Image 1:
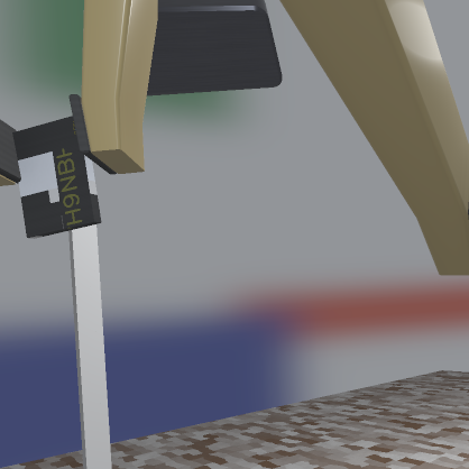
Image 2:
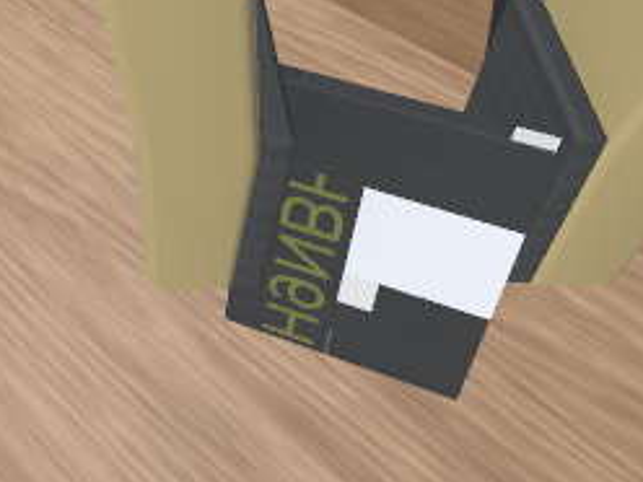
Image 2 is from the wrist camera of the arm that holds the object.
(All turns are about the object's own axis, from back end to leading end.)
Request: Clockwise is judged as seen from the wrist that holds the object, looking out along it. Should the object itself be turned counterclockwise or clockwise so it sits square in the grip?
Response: Counterclockwise
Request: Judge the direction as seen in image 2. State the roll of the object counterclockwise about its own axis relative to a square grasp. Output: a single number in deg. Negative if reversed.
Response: -29
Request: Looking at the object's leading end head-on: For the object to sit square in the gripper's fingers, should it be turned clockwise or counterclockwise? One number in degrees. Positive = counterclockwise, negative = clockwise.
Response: -29
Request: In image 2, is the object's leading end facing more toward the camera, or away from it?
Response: Away
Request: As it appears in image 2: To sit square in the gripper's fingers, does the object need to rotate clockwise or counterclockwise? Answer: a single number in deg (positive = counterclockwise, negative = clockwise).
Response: 29
